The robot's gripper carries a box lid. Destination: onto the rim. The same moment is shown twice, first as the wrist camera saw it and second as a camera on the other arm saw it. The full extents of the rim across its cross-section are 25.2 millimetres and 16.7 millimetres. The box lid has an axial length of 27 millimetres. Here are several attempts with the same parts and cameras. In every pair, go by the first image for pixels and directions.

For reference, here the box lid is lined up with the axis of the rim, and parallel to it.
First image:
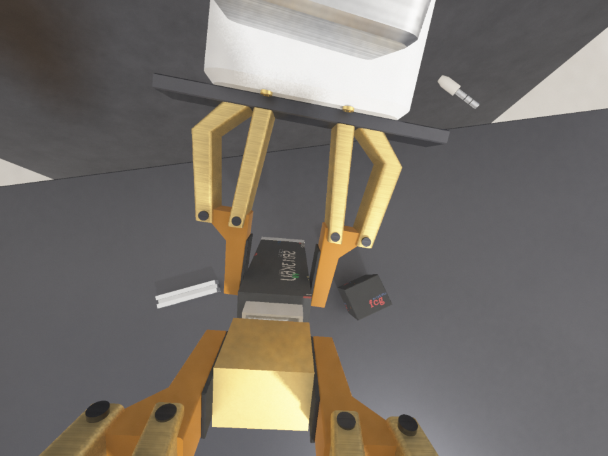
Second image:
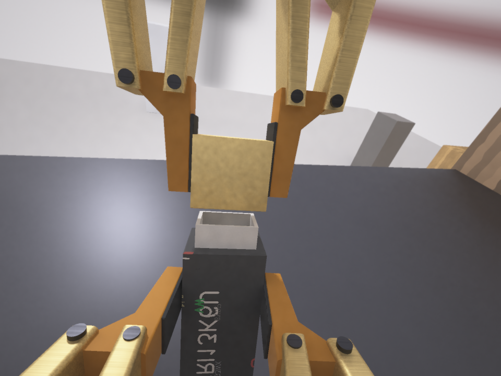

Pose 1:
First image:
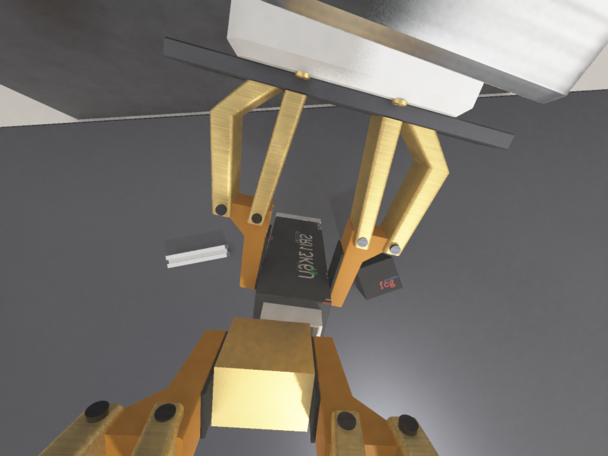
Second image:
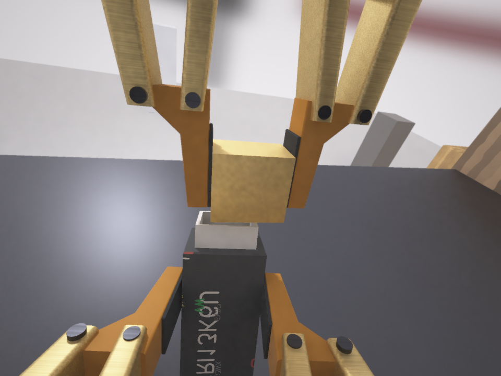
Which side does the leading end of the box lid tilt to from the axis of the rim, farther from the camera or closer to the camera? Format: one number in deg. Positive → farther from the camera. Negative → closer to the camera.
11
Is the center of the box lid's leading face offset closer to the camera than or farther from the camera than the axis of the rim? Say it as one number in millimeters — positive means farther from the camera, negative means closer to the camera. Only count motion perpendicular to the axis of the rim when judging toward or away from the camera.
-1.0
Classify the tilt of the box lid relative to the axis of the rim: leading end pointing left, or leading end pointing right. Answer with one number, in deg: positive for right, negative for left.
-1
